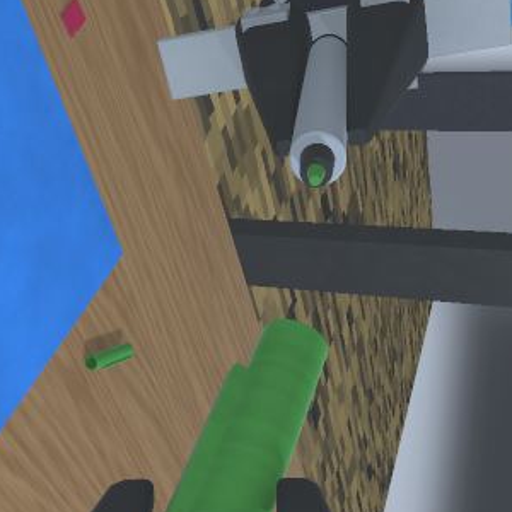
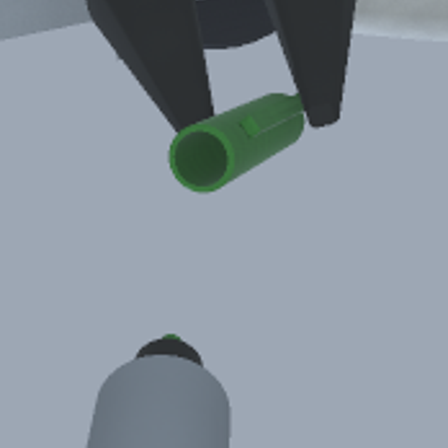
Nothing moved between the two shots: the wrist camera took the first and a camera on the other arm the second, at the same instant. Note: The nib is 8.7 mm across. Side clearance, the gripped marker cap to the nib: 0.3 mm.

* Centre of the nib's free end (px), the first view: [315, 181]
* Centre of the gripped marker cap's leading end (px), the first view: [295, 341]
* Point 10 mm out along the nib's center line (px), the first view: [313, 199]
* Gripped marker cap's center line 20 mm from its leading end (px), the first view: [255, 442]
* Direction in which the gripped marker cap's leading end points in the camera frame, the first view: [0.30, -0.71, 0.64]
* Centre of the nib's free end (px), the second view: [171, 343]
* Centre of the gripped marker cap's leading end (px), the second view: [200, 159]
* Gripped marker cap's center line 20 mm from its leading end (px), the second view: [235, 141]
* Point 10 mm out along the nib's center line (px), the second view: [176, 300]
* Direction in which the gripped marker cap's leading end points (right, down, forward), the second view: [-0.27, 0.21, -0.94]
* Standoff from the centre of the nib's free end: 6.0 cm
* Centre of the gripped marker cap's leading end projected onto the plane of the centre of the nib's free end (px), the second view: [179, 360]
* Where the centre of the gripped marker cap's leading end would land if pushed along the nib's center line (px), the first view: [312, 190]

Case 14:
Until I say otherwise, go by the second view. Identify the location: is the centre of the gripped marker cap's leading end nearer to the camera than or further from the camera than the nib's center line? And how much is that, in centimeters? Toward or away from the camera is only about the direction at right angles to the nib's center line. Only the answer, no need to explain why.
0.2 cm further

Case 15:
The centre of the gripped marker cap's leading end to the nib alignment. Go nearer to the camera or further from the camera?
Nearer

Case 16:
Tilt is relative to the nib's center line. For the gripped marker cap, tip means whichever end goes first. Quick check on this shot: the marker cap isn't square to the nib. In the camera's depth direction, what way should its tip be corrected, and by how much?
Away from the camera, 11°

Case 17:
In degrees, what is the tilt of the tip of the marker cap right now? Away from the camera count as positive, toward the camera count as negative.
-11°

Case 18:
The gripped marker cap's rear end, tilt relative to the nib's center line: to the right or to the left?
Right

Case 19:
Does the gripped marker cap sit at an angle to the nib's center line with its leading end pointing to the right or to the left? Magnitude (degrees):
17° left
